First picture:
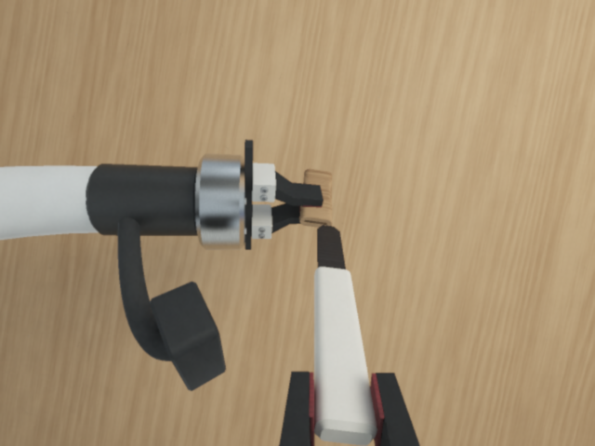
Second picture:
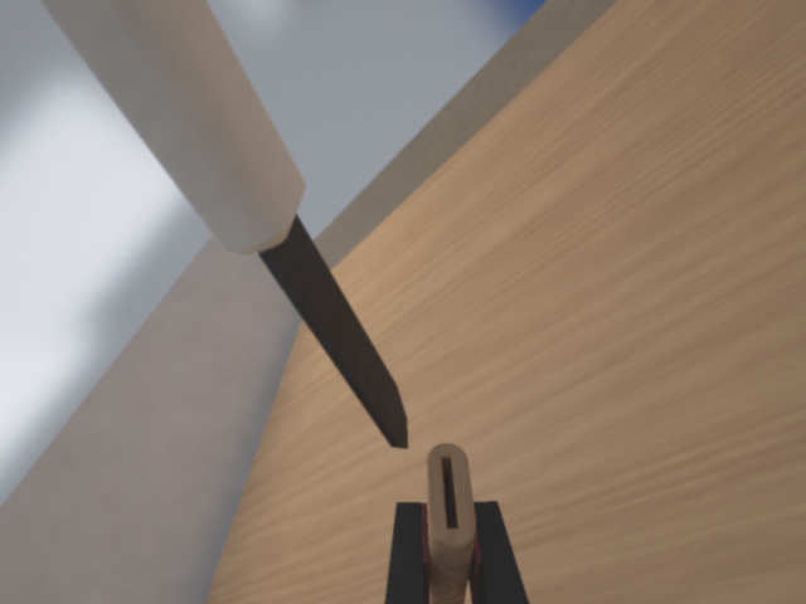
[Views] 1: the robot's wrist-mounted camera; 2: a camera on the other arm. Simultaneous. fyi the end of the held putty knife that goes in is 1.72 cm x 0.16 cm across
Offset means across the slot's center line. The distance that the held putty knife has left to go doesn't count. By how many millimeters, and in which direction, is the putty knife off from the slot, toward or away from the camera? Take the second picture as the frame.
7.7 mm away from the camera

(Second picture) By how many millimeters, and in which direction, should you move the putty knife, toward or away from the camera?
7.7 mm toward the camera

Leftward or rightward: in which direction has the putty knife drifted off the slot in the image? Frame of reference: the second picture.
Leftward

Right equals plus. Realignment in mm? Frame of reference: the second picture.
10.7 mm

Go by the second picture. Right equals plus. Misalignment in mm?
-10.7 mm

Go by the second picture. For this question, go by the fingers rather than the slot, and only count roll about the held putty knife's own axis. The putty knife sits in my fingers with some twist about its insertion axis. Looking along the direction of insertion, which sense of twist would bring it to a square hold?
Counterclockwise

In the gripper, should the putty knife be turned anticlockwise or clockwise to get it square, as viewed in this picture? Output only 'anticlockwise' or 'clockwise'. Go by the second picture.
anticlockwise

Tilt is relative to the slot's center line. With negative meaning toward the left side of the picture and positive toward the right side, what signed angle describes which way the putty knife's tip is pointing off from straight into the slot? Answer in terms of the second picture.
+19.0°

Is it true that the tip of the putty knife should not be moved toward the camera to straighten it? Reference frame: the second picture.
No
